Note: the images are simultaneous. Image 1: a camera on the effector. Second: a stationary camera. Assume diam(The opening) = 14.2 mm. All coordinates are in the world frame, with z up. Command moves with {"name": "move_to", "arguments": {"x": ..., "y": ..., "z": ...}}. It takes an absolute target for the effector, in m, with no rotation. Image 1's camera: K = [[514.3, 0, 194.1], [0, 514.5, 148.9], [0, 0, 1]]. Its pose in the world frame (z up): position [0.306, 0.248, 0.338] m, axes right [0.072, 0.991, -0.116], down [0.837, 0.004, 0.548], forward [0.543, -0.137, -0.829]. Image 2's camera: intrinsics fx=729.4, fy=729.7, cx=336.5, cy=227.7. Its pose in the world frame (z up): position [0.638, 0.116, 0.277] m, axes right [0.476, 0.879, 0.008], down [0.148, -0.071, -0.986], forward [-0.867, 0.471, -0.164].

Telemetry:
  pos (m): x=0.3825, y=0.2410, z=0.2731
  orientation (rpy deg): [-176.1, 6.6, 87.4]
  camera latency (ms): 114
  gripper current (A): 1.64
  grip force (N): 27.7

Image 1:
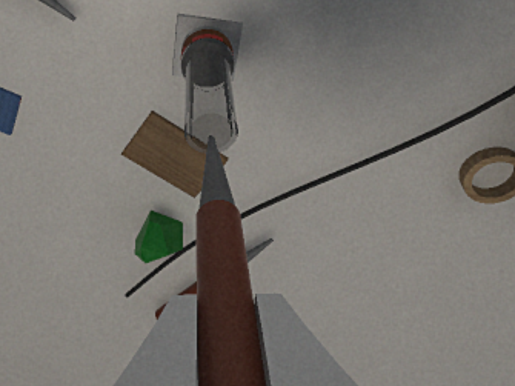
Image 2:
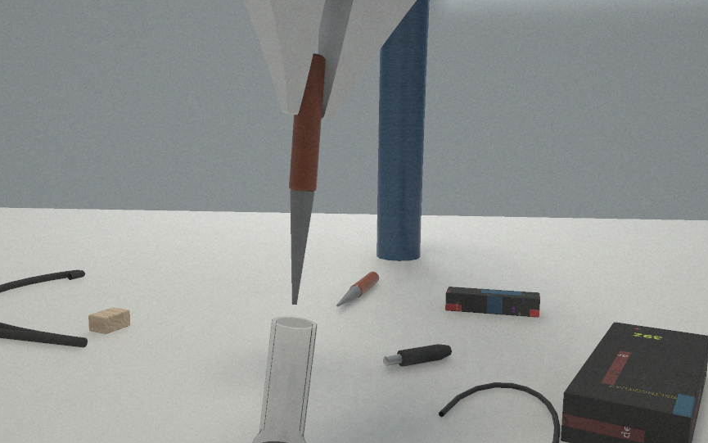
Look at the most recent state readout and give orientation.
[-176.1, 6.6, 87.4]

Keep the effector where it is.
{"name": "move_to", "arguments": {"x": 0.3825, "y": 0.2410, "z": 0.2731}}

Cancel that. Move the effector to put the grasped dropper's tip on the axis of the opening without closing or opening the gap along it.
{"name": "move_to", "arguments": {"x": 0.3845, "y": 0.2410, "z": 0.2731}}
